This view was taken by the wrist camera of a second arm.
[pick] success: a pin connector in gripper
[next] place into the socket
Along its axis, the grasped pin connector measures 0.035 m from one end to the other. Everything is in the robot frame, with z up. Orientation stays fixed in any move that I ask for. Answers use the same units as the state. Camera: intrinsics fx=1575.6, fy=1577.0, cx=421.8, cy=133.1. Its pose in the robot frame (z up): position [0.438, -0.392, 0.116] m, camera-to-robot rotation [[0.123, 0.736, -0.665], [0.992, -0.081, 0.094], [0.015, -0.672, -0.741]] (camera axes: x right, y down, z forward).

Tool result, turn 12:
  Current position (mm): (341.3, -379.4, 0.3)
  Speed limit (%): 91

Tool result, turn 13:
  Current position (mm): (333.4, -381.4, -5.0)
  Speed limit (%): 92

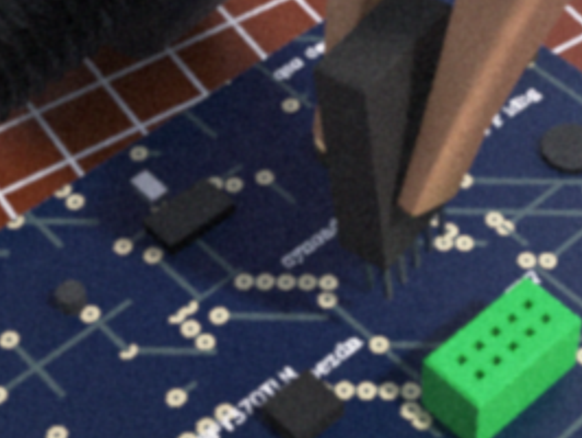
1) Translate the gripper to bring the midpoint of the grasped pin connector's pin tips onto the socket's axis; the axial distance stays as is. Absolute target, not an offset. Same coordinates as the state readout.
(344.3, -372.4, -5.0)
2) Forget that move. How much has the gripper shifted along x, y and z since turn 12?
(-7.9, -2.0, -5.3)
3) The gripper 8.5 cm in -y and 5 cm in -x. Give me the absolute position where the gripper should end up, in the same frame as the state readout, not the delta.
(283.4, -466.4, -5.0)
